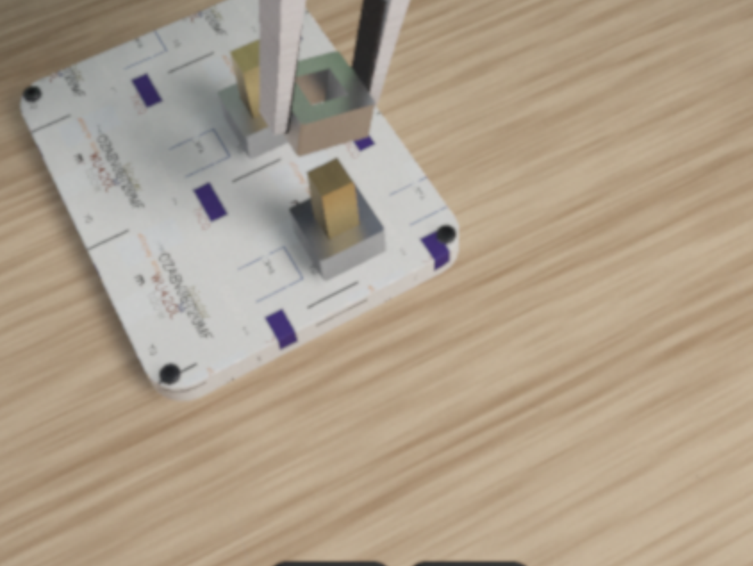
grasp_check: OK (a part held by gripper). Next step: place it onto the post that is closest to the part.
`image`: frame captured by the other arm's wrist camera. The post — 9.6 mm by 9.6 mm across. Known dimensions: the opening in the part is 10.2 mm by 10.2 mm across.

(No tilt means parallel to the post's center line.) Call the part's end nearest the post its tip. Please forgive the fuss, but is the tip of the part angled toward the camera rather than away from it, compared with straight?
Yes
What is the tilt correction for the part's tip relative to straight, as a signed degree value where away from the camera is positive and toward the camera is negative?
+5.3°
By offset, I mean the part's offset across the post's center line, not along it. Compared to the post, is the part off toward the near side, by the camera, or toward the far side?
Toward the far side, 3.4 mm.
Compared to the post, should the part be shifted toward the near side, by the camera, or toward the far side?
Toward the near side, 3.4 mm.
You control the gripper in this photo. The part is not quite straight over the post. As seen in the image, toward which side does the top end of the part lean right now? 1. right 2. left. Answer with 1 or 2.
1
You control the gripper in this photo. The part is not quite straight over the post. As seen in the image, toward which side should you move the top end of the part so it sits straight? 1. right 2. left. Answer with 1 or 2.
2
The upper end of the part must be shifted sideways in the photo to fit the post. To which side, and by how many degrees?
Left, 12.3°
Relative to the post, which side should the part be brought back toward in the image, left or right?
Right
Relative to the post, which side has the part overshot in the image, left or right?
Left
